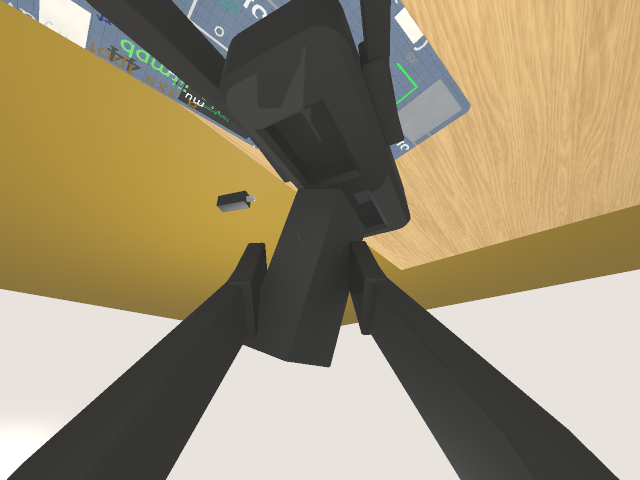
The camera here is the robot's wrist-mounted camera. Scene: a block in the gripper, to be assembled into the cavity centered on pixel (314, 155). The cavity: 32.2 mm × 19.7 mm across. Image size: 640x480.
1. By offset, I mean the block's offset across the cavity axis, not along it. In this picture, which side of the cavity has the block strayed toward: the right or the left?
It has strayed toward the right.

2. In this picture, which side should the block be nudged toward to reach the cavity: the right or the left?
It should be nudged toward the left.

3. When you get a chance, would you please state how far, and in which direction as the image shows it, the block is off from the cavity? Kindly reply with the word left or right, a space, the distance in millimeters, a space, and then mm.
right 6.4 mm

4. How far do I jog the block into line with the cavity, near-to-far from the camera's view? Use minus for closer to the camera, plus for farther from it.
-27.2 mm

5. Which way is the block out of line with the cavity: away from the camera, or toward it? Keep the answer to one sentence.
It is out of line away from the camera.

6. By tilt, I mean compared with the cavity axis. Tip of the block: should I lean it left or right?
Left.

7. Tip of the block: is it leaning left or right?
Right.

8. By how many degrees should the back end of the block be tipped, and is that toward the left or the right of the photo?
19°, toward the right.

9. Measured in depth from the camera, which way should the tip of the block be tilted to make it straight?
Away from the camera

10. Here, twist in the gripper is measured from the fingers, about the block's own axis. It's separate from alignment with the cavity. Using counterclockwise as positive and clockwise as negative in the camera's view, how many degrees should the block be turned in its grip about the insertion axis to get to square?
-29°
